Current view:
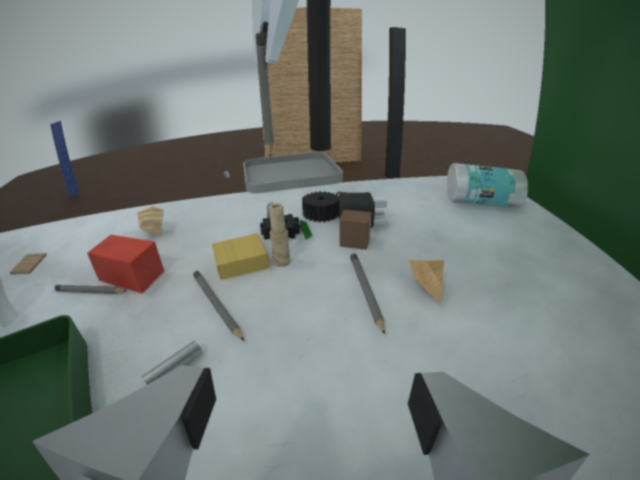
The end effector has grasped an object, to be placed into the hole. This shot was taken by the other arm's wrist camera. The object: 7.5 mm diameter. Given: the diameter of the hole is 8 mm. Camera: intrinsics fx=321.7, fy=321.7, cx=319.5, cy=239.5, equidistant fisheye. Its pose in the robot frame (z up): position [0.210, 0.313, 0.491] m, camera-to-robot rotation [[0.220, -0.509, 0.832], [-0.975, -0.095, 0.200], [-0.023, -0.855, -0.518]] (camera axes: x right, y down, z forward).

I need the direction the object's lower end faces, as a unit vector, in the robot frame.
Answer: [0.05, 0.00, -1.00]

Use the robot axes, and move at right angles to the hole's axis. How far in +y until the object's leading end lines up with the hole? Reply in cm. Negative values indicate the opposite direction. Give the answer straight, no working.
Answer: -0.2

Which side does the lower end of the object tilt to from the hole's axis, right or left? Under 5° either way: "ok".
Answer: ok

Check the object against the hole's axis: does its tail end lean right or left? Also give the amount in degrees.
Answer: left, 1°

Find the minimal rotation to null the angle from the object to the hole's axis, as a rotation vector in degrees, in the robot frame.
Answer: [0, 3, 0]

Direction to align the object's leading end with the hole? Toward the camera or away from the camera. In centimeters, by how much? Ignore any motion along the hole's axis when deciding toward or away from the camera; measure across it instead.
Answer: toward, 0.3 cm

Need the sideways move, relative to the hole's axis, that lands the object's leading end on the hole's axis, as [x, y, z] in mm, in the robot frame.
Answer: [-2.3, -2.2, 0.0]

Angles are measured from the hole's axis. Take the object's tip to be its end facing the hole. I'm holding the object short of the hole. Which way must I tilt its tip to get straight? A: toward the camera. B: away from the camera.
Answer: A
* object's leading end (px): [270, 156]
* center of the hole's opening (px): [276, 205]
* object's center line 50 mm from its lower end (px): [265, 97]
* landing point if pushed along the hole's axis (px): [274, 204]
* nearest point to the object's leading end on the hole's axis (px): [272, 157]
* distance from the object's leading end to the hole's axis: 0.3 cm
